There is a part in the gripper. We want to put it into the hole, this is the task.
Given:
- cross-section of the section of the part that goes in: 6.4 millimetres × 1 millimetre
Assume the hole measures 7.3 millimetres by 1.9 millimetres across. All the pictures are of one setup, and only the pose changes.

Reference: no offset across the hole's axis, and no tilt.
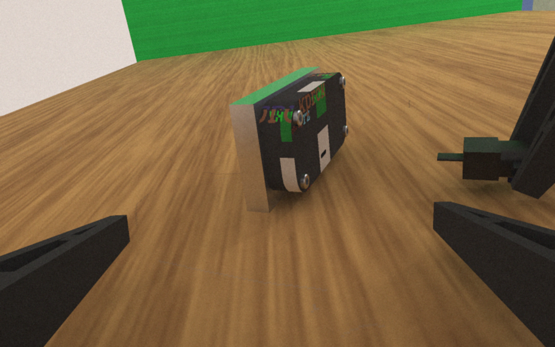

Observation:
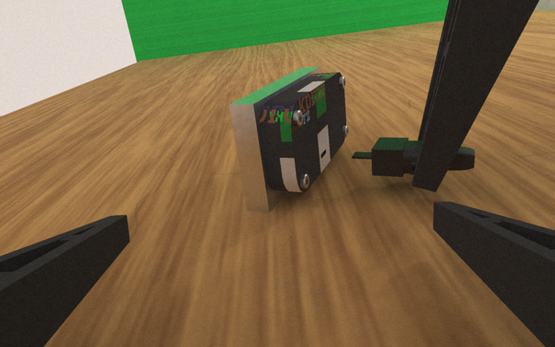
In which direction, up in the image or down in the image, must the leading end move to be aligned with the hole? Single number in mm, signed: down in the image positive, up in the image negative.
-0.2
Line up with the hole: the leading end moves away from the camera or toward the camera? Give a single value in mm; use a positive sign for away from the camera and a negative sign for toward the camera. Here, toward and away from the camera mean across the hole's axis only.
2.9
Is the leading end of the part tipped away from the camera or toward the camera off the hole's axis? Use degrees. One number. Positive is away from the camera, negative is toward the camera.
0
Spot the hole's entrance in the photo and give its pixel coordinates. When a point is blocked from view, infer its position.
(323, 153)
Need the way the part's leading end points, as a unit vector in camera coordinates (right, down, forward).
[-0.91, -0.05, 0.41]

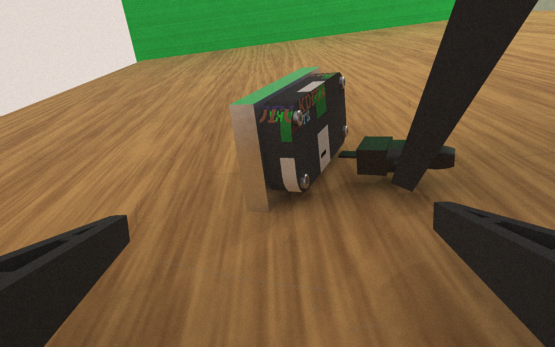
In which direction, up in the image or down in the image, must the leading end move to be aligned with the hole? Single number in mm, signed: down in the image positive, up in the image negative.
0.0
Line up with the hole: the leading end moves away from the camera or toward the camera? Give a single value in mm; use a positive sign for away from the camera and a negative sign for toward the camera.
0.0
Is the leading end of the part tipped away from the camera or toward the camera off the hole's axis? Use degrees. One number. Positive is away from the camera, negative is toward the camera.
0
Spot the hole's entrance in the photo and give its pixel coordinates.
(323, 153)
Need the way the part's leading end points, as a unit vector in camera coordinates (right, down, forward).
[-0.91, -0.05, 0.41]

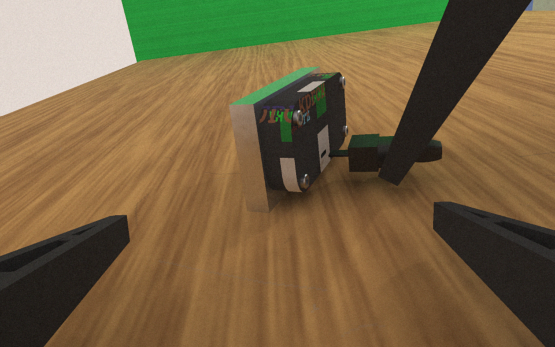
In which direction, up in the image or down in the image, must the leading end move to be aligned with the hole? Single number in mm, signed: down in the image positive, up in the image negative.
0.1
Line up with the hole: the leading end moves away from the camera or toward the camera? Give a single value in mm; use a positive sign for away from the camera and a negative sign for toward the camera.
-0.2
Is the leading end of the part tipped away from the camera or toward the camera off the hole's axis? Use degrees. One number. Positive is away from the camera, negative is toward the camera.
-6
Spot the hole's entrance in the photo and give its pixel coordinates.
(323, 153)
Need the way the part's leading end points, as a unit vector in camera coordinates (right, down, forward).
[-0.95, 0.02, 0.31]

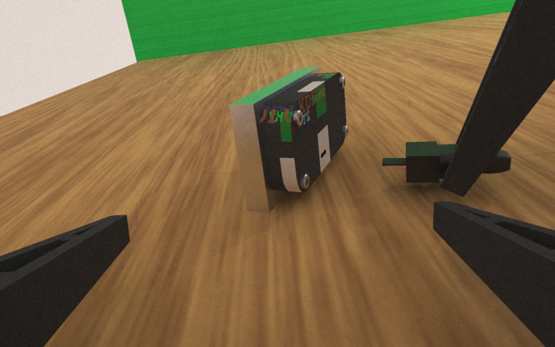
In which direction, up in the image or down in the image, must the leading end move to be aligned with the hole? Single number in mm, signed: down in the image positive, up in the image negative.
-2.6
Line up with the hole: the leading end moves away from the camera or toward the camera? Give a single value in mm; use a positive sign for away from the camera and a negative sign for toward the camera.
3.2
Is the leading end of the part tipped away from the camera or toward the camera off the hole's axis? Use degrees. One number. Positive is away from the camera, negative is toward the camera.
-7
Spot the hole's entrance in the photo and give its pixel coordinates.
(323, 153)
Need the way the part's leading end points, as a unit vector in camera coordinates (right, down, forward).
[-0.96, 0.00, 0.29]

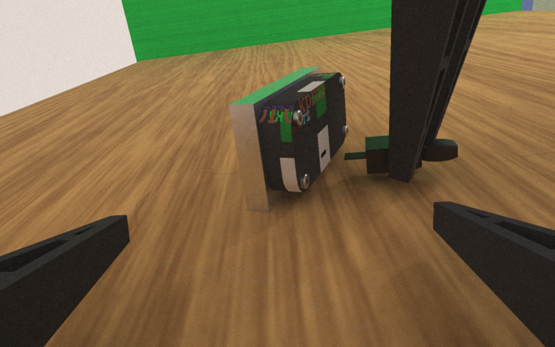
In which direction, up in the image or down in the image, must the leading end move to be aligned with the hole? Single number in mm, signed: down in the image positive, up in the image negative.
-0.9
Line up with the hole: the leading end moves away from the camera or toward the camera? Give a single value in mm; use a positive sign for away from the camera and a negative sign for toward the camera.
-2.6
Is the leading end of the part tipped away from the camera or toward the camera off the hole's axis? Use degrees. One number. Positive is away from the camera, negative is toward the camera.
-11
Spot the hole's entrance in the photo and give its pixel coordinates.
(323, 153)
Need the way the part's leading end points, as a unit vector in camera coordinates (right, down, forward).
[-0.97, 0.06, 0.23]

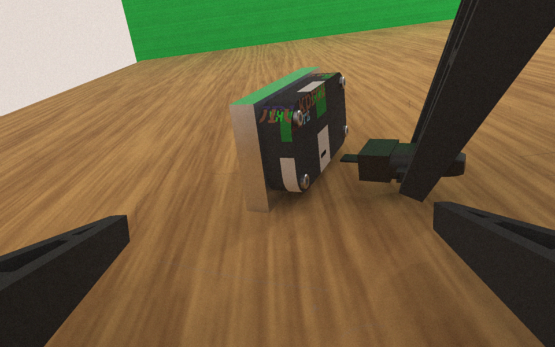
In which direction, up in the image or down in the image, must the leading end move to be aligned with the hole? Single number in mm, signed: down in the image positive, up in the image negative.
-1.4
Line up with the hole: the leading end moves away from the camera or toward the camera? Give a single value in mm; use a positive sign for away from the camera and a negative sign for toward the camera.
8.5
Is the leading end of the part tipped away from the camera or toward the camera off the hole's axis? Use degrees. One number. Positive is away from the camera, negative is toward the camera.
5
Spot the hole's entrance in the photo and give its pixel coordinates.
(323, 153)
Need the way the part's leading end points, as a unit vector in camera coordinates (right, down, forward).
[-0.88, -0.07, 0.48]

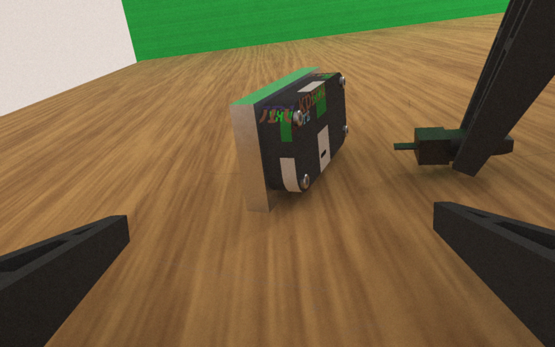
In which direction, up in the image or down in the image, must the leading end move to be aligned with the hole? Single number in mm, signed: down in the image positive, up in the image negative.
3.6
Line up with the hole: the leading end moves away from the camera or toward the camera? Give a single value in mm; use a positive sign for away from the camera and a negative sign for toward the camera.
-8.1
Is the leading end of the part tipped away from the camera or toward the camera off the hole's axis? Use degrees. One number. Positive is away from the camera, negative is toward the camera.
-12
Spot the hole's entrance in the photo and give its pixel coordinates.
(323, 153)
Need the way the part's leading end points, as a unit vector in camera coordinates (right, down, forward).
[-0.98, 0.02, 0.22]
